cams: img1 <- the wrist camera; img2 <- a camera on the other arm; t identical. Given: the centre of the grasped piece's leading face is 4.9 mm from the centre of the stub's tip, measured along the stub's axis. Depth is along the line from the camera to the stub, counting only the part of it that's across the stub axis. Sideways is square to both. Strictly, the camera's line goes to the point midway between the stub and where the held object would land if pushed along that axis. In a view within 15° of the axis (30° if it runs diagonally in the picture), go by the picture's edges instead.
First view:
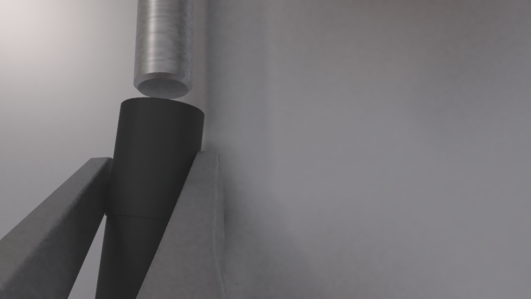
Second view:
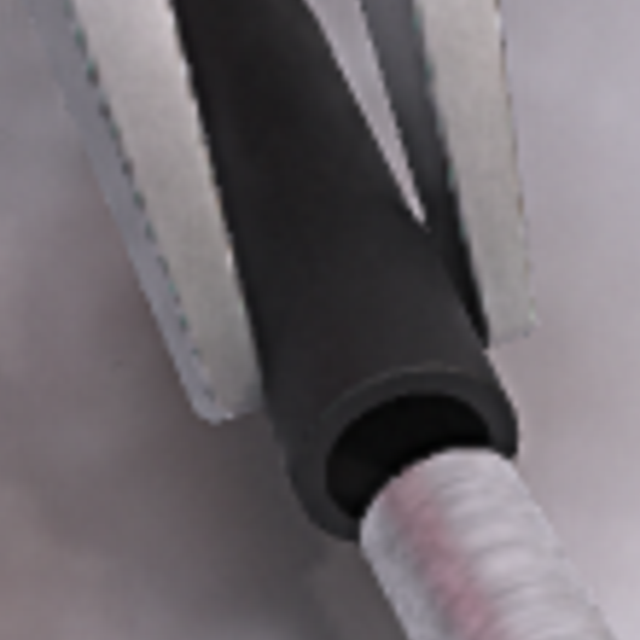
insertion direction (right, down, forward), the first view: [-0.03, -0.95, 0.32]
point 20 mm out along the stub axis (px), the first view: (160, 175)
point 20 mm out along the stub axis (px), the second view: (338, 332)
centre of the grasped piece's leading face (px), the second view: (408, 460)
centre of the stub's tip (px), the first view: (163, 89)
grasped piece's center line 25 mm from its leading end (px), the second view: (327, 274)
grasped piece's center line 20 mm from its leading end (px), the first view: (152, 200)
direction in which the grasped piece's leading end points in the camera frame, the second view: [0.23, 0.63, -0.74]
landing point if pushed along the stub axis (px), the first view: (164, 89)
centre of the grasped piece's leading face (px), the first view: (163, 109)
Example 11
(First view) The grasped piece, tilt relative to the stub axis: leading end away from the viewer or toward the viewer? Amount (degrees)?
8.0° toward
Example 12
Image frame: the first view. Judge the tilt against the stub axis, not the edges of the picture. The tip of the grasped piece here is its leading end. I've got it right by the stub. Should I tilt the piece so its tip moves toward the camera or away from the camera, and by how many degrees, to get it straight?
Tip away from the camera, 8.0°
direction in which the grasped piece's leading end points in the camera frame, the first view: [0.08, -0.98, 0.21]
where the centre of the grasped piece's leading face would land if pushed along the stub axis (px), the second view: (433, 504)
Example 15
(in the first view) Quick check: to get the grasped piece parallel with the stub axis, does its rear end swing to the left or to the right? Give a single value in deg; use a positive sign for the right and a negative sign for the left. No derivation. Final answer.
5.0
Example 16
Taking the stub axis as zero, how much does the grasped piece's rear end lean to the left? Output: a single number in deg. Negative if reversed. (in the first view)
5.0
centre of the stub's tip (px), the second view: (435, 503)
